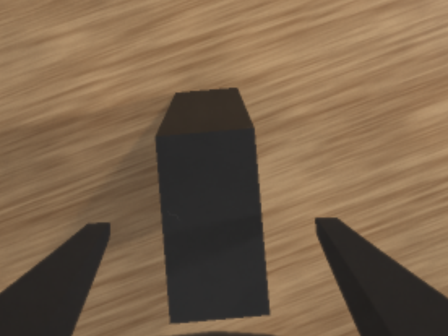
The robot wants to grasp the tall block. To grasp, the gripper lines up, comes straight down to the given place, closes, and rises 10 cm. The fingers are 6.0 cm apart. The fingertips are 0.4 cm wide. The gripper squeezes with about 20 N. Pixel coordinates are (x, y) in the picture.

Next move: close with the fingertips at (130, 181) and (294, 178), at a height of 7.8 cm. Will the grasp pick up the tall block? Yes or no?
Yes
